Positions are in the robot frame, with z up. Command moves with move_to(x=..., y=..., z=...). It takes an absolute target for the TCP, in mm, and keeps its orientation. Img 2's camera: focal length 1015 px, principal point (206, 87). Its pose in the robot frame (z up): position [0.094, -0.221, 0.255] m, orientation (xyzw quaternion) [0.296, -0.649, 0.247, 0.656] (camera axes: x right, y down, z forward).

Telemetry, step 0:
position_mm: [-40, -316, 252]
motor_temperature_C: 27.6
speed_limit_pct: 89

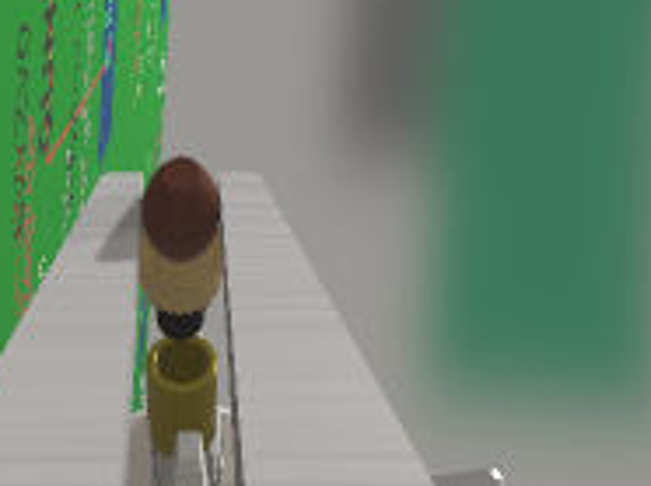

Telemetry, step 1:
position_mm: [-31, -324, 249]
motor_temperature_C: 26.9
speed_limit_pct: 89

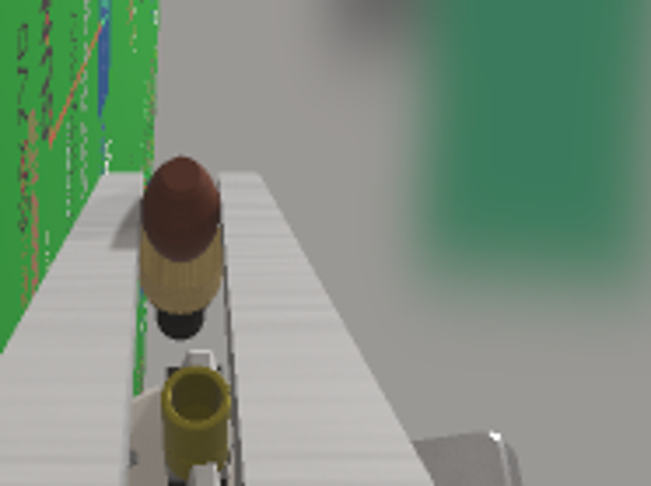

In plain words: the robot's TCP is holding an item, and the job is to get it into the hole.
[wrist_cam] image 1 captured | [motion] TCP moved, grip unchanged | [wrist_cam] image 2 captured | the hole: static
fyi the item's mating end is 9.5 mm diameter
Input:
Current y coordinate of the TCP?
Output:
-324

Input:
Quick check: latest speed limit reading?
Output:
89%

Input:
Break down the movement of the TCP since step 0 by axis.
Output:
[9, -8, -3]

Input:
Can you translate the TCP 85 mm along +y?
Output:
move_to(x=-31, y=-239, z=249)
